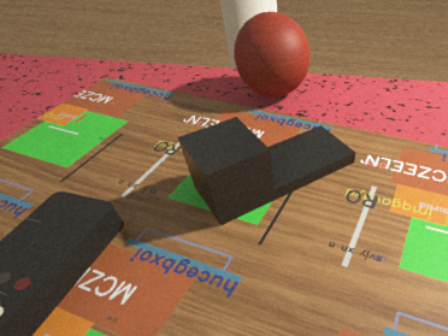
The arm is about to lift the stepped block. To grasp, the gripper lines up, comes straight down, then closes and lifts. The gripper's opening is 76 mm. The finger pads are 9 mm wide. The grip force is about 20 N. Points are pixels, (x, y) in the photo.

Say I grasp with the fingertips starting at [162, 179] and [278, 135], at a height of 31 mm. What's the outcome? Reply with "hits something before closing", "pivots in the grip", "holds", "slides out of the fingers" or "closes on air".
holds
